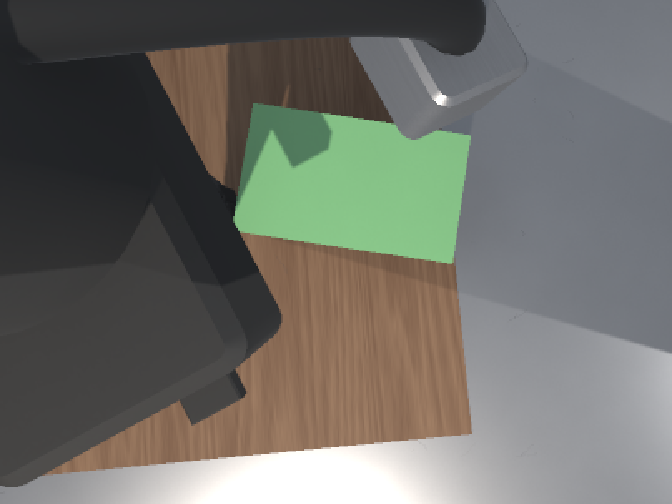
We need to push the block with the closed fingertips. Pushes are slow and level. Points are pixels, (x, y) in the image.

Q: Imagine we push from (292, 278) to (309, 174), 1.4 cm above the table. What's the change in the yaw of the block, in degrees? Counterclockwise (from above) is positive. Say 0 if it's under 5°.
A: -42

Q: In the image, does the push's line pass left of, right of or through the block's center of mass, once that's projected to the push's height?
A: Left of it

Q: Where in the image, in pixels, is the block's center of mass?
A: (356, 189)

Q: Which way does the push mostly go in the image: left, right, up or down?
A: up
